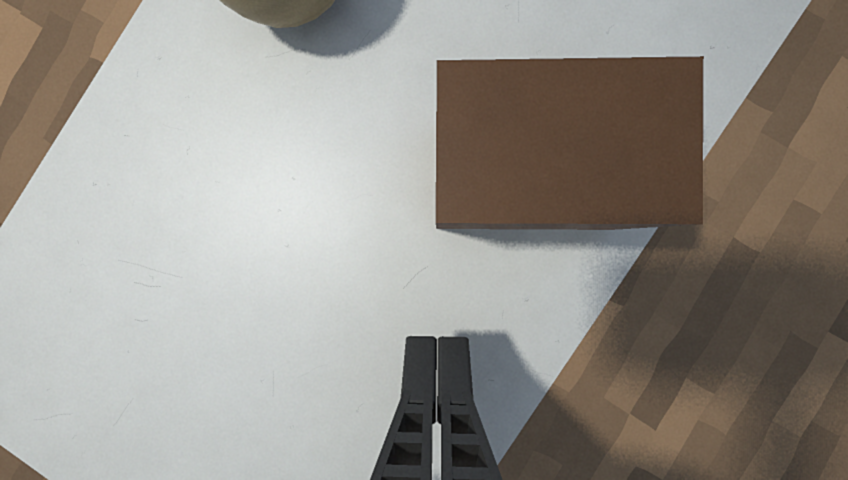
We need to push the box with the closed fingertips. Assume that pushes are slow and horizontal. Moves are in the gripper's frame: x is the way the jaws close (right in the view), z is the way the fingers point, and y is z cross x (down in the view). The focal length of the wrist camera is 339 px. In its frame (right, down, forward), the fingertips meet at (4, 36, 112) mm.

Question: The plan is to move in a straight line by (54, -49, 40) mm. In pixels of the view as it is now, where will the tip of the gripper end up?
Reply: (604, 154)

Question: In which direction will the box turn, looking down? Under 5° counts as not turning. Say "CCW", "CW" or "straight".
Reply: CCW

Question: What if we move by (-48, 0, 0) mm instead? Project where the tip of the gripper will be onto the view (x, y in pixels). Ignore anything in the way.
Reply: (292, 345)

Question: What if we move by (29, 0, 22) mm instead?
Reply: (514, 298)
